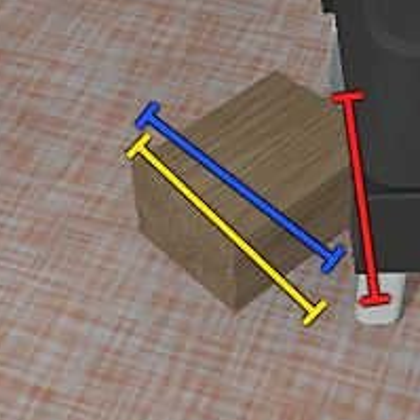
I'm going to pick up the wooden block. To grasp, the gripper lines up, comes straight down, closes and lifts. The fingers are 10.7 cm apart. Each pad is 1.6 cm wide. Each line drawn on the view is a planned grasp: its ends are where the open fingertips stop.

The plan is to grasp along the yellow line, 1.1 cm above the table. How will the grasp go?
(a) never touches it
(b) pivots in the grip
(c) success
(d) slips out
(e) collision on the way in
c
